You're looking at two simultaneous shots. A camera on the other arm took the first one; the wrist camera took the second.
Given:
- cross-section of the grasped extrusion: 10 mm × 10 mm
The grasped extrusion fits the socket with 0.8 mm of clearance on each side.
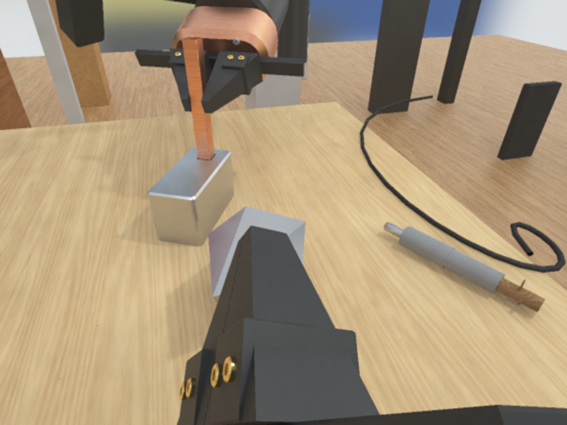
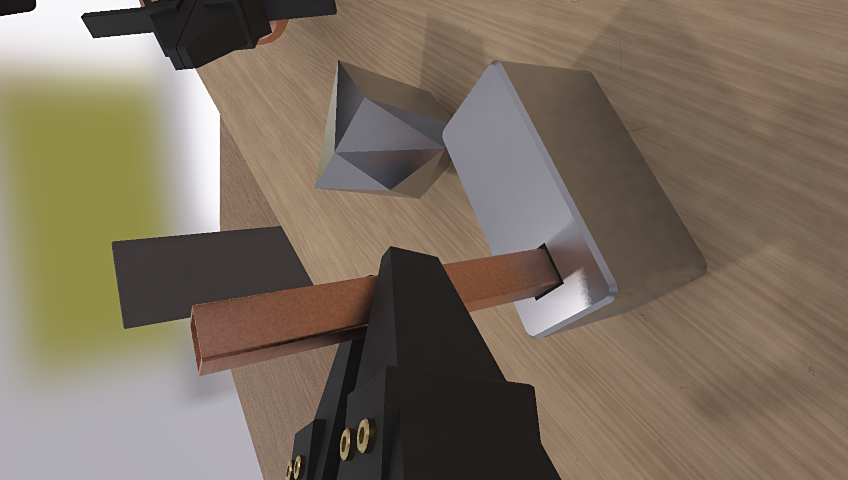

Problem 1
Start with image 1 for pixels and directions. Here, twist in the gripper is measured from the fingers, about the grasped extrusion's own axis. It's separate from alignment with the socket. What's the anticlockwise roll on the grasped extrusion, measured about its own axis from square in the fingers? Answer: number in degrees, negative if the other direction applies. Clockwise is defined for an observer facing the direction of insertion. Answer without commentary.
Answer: 0
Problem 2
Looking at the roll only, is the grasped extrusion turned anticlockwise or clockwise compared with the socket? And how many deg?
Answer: 0 deg
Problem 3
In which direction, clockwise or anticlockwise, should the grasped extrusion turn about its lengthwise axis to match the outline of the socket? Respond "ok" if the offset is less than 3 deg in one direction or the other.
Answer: ok
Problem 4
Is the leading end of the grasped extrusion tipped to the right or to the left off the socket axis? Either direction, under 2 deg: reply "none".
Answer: none
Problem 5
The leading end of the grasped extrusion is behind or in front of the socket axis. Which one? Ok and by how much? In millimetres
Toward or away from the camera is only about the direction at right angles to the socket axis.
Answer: 0.0 mm
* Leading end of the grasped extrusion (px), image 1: (206, 156)
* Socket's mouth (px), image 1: (206, 156)
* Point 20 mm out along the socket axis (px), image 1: (203, 131)
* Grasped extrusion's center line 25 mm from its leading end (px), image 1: (202, 124)
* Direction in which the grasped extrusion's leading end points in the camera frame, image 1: [-0.01, 0.82, 0.57]
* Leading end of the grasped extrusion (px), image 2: (539, 272)
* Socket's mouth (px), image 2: (540, 272)
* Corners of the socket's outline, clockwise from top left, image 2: (518, 262), (544, 242), (564, 283), (536, 300)
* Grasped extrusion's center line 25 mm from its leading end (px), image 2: (463, 287)
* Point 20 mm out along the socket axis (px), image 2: (480, 284)
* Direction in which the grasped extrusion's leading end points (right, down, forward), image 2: [0.84, -0.11, 0.53]
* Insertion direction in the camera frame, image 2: [0.84, -0.11, 0.53]
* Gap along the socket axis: 0.1 mm
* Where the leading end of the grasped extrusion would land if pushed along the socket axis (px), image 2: (540, 272)
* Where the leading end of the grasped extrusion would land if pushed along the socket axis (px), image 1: (206, 156)
